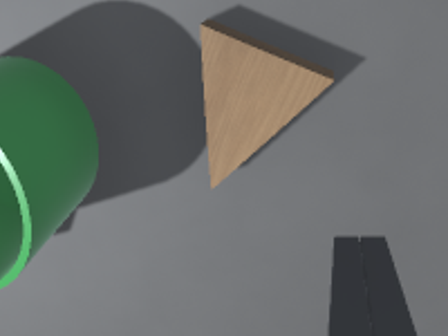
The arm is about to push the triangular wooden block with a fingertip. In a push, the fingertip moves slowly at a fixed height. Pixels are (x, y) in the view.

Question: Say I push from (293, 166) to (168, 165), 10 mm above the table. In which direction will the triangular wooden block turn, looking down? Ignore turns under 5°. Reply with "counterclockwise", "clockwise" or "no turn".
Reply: clockwise
